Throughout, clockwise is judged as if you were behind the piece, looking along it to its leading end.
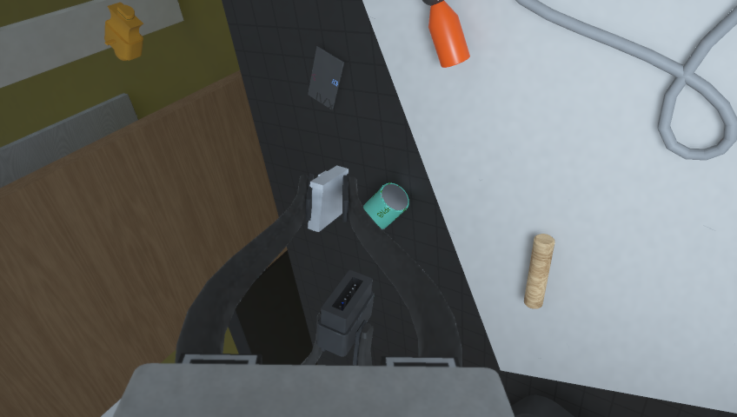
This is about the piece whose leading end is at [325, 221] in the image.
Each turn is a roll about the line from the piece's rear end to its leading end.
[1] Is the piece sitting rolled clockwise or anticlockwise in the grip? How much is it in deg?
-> 27° clockwise
